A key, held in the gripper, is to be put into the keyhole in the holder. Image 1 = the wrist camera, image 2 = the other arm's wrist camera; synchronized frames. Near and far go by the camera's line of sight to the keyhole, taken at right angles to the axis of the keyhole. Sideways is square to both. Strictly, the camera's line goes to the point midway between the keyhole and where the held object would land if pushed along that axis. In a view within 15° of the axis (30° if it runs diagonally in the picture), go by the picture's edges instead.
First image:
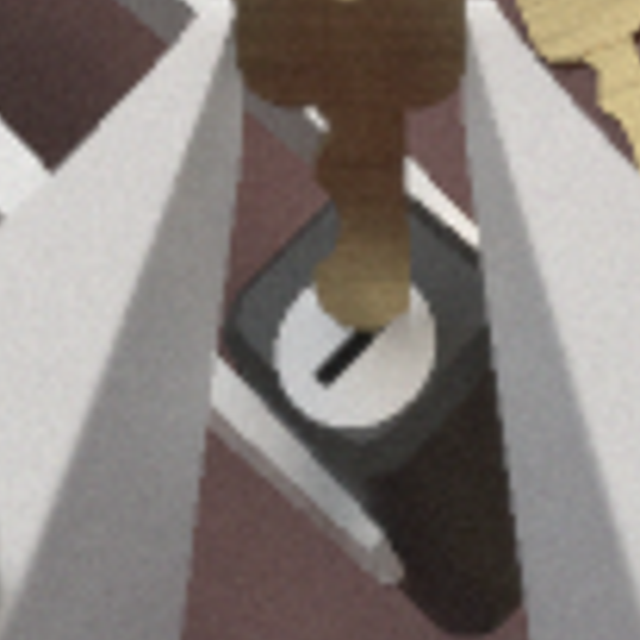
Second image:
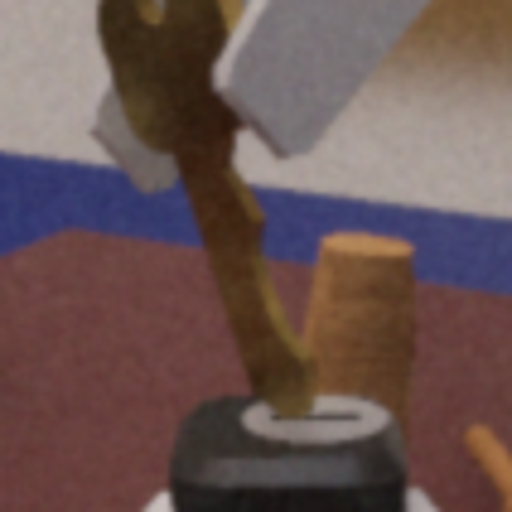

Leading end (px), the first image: (360,321)
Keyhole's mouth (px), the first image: (355,345)
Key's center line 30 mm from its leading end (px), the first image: (351,90)
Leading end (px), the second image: (297,415)
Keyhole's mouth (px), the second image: (315,417)
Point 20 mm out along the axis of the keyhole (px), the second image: (310,225)
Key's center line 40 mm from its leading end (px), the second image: (173,39)
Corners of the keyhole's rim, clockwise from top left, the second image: (270,415), (360,414), (361,420), (270,421)
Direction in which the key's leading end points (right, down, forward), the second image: [0.32, 0.95, 0.06]
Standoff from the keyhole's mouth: 0.0006 m
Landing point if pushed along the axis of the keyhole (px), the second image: (298,420)
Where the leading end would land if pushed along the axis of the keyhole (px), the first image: (362,324)
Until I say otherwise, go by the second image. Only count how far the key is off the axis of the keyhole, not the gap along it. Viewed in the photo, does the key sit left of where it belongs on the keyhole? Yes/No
Yes
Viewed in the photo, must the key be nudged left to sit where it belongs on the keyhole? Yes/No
No
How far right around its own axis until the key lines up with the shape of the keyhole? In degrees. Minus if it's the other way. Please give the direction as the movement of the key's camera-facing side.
+42.1
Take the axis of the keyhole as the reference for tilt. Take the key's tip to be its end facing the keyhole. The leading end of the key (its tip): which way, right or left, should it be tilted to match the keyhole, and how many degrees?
Left, 16.3°
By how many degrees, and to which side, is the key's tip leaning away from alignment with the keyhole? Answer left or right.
16.3 degrees, right
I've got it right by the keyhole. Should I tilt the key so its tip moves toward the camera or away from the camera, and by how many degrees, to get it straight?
Tip away from the camera, 3.8°
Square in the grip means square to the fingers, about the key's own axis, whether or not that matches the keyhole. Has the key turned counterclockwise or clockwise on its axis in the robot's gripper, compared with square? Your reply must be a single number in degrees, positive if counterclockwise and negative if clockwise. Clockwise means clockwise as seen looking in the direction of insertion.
0.0
